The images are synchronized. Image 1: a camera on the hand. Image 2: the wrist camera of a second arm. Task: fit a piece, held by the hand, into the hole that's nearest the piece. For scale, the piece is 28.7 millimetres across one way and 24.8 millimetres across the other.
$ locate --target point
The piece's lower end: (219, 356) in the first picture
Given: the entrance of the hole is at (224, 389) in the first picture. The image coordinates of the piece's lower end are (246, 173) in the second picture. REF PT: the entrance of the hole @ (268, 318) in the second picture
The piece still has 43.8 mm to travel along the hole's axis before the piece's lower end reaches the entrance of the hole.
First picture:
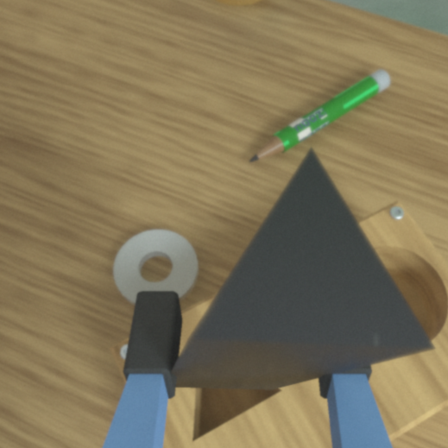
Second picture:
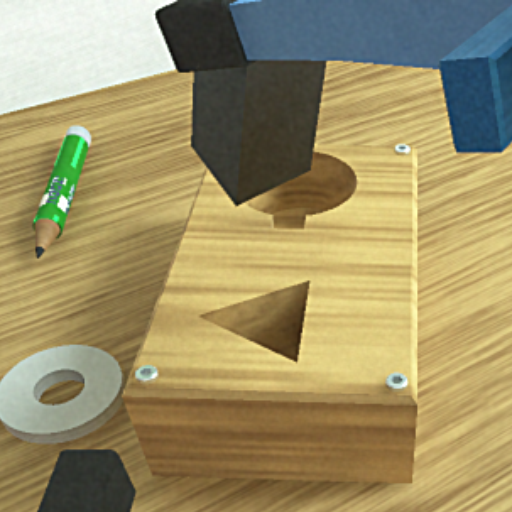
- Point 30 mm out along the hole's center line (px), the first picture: (220, 370)
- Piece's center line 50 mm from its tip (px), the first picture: (259, 321)
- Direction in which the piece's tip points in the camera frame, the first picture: [-0.19, 0.30, 0.94]
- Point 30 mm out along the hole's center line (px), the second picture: (255, 226)
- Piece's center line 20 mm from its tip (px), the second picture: (254, 86)
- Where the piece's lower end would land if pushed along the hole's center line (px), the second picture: (267, 315)
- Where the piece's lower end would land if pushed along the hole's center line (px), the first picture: (226, 386)
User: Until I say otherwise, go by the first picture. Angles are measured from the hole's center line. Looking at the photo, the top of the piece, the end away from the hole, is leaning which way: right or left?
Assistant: right
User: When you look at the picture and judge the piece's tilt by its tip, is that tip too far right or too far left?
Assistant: The tip is too far left.
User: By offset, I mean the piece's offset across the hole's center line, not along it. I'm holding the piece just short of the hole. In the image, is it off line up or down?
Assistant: up
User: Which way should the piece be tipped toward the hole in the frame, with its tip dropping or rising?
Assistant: dropping
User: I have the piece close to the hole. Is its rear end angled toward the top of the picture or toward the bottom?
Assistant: Bottom
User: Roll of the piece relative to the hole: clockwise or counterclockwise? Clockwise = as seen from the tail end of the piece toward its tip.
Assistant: Clockwise
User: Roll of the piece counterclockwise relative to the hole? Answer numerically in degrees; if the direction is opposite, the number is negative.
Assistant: -29
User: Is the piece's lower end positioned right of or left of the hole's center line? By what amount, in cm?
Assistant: Right, 0.06 cm
